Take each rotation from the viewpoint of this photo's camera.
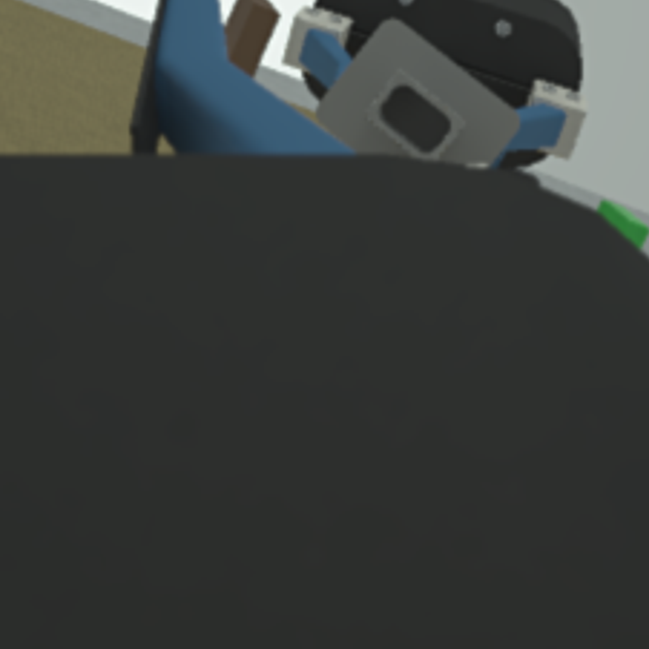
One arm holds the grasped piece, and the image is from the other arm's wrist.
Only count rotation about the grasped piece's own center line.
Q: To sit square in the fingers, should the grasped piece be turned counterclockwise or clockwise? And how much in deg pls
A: counterclockwise, 20°
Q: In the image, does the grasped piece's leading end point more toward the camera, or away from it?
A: toward
